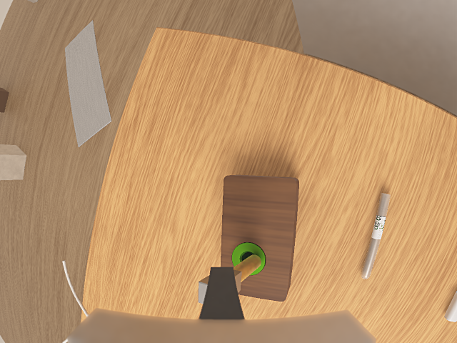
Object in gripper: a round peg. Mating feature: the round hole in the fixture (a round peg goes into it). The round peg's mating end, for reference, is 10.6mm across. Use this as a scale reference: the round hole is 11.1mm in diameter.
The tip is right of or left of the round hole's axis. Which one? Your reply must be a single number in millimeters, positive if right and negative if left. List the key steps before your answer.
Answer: Tip at [254, 261], round hole at [248, 259]
Gap along the axis ≈ 3.2 mm
Pushed straight in, it lands at [255, 260]
Its miss has a component of 7.5 px right
Scale that way ≈ 1.28 px/mm
Offset = 7.5 / 1.28 = 5.9 mm
Final answer: 5.9
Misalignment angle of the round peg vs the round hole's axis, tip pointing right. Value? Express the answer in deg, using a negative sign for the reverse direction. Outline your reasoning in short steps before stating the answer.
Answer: Tip at [254, 261]
30 mm back along its center line: [237, 274]
If it were straight, that would be at [242, 276]
The difference has a component of 4.7 px left
At about 1.51 px/mm, that's 4.7 / 1.51 = 3.1 mm
Its back end leans asin(3.1 / 30) = 6° that way, so its tip points right
Final answer: 6
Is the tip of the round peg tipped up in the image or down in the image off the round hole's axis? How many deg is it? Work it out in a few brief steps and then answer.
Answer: Tip at [254, 261]
30 mm back along its center line: [237, 274]
If it were straight, that would be at [242, 276]
The difference has a component of 1.8 px up in the image
At about 1.41 px/mm, that's 1.8 / 1.41 = 1.3 mm
Its back end leans asin(1.3 / 30) = 2° that way, so its tip points down in the image
Final answer: down, 2°
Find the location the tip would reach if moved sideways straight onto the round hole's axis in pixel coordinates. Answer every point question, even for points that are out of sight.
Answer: [246, 261]
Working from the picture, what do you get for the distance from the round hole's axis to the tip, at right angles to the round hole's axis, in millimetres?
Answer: 5.8 mm
